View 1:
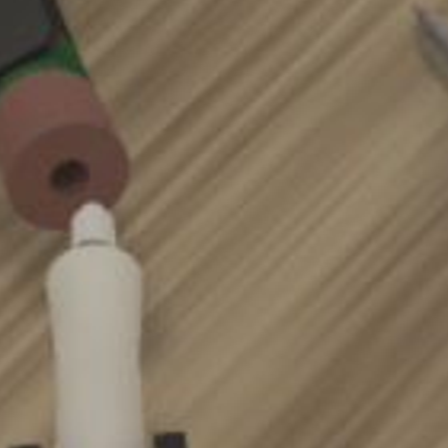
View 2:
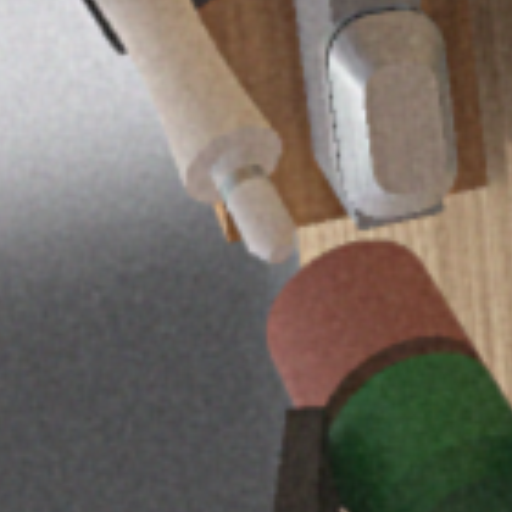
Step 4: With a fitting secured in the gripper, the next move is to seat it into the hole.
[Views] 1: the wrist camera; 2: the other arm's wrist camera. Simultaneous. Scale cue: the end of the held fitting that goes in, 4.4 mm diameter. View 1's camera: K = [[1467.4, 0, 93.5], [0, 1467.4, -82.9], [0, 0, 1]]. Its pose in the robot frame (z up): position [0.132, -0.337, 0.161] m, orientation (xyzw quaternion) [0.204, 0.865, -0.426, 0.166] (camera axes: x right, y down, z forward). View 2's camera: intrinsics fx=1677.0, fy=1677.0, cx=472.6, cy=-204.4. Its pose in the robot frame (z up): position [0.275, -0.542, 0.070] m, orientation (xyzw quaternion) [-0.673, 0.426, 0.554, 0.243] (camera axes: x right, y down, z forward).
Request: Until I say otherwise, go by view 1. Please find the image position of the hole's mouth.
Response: (69, 177)
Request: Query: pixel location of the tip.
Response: (92, 211)
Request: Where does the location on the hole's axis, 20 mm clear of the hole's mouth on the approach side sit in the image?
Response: (118, 292)
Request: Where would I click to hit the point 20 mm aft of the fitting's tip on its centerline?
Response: (97, 351)
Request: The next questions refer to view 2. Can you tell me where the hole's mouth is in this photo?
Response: (349, 311)
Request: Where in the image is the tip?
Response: (281, 254)
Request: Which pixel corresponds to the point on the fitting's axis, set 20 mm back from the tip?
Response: (195, 94)
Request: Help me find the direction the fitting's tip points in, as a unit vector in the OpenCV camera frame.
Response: [0.48, 0.57, -0.67]
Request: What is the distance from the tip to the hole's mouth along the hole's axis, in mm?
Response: 10.3
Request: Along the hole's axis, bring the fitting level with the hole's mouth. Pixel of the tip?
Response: (321, 332)
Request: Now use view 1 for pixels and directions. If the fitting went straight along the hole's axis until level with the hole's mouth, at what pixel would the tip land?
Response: (68, 156)
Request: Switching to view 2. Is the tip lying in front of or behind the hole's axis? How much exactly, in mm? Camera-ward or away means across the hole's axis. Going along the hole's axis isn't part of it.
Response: 0.5 mm behind
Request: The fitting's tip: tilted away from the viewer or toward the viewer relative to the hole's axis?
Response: away
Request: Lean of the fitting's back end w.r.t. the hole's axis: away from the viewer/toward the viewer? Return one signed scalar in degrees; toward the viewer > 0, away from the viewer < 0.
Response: 13.8
